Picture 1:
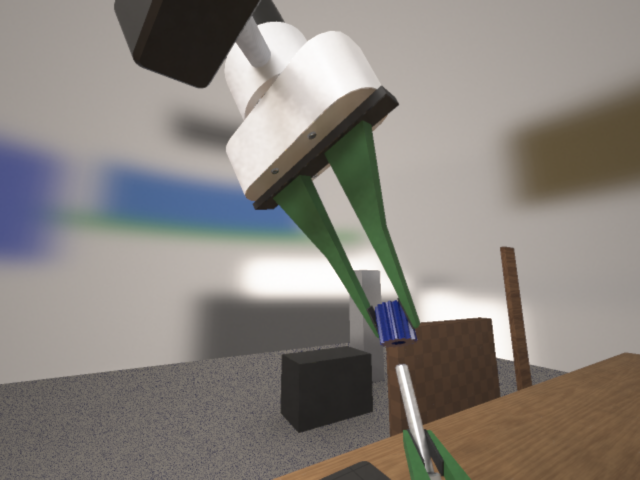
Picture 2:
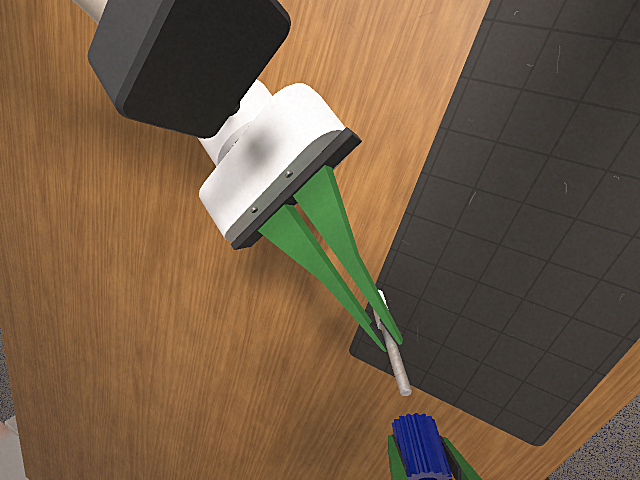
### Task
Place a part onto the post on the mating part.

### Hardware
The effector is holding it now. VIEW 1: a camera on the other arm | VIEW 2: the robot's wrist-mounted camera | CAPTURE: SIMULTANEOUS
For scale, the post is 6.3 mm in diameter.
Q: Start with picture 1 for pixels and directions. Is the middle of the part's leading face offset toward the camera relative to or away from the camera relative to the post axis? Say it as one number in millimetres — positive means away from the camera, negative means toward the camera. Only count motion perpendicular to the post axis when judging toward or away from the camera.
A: 3

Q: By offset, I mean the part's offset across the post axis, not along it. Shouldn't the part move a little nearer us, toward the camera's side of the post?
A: Yes

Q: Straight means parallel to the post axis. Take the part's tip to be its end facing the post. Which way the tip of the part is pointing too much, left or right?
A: It points too much to the left.

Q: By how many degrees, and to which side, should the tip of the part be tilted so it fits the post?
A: 3° to the right

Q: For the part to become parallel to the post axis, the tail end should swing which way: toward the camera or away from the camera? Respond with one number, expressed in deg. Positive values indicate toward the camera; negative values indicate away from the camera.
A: -2

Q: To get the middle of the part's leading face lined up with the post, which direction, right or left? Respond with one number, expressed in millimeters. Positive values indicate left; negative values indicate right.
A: 2

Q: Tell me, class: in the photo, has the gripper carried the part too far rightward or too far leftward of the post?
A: It has carried it too far rightward.
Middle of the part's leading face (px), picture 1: [398, 342]
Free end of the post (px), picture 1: [401, 365]
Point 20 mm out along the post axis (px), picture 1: [391, 327]
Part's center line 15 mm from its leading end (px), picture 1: [393, 316]
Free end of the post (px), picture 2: [406, 393]
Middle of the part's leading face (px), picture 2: [413, 423]
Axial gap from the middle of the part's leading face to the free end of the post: 12 mm
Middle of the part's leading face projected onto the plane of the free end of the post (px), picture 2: [405, 397]
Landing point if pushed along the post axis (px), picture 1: [404, 366]

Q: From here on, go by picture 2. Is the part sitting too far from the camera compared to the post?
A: Yes

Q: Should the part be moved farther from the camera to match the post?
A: No
